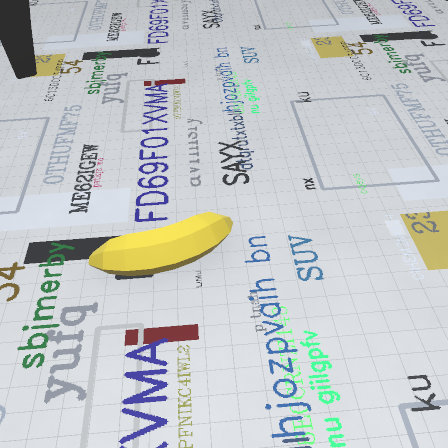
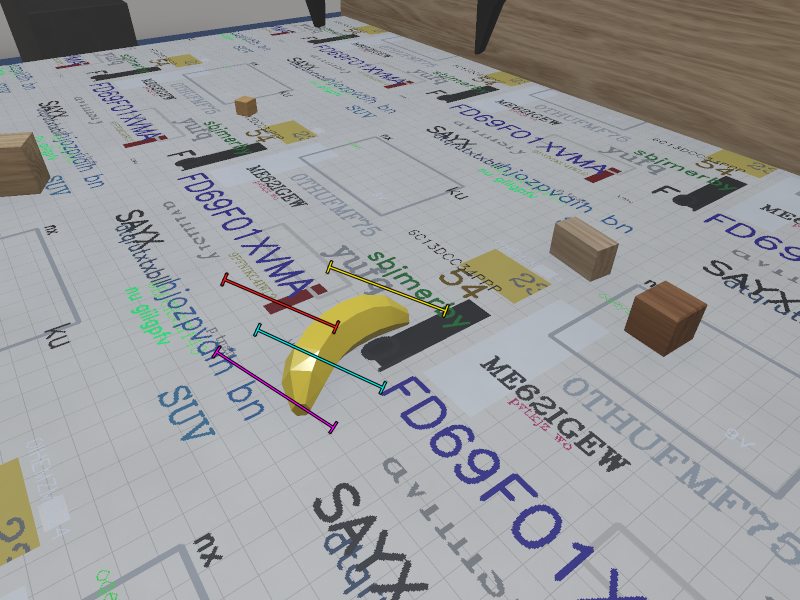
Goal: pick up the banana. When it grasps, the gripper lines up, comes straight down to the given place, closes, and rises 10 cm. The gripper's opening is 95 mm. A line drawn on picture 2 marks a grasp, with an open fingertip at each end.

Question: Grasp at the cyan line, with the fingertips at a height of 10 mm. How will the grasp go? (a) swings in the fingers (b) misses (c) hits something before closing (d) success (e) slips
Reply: d

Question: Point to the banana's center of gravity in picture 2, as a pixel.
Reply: (339, 339)
